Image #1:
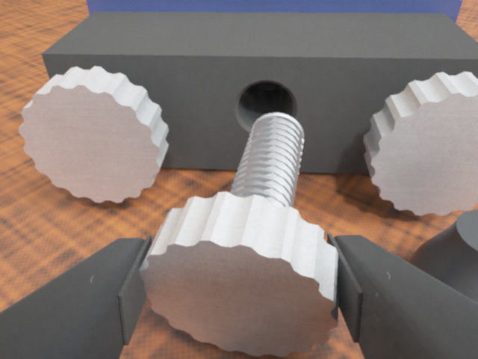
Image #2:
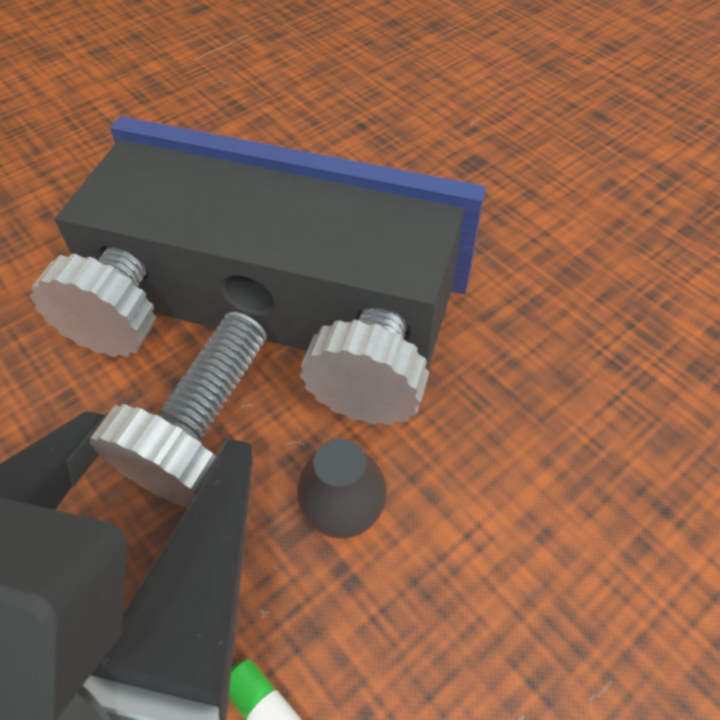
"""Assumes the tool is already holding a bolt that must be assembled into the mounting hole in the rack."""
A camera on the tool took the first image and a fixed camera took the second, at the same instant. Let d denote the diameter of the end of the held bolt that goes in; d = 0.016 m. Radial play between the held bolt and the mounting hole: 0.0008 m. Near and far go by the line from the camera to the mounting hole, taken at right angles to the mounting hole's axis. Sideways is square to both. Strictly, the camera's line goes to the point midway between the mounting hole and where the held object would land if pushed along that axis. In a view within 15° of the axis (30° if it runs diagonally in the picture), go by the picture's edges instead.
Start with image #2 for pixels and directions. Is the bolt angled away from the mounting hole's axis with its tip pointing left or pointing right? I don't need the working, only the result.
Right

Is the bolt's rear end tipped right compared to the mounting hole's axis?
No

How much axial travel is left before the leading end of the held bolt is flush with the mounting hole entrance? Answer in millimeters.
11.0 mm

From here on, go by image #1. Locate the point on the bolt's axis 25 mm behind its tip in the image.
[263, 191]

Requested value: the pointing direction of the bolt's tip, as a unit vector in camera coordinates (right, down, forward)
[0.22, -0.66, 0.72]

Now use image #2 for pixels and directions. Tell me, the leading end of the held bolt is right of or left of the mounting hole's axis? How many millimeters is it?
4.4 mm right

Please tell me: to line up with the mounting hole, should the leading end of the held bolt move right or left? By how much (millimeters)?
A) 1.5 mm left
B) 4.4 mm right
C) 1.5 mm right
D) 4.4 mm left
D

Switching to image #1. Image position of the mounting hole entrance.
[265, 109]

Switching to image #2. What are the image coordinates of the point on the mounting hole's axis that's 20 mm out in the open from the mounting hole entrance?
[223, 340]

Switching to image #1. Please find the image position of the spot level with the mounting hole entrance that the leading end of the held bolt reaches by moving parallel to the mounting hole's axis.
[277, 116]

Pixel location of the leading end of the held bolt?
[277, 134]

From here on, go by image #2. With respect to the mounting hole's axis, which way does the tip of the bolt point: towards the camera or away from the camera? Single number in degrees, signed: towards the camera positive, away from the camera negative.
+7

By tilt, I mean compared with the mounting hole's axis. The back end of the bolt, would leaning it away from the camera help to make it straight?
No

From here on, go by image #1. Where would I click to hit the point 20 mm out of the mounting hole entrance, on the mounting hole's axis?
[264, 144]

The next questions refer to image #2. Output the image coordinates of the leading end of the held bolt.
[246, 326]

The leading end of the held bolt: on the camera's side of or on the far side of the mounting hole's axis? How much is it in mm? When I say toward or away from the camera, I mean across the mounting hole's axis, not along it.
0.4 mm to the far side

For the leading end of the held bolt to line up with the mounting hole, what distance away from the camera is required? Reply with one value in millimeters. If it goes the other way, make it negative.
-0.4

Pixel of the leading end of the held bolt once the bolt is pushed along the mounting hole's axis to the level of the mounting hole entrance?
[259, 302]

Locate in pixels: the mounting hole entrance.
[247, 295]
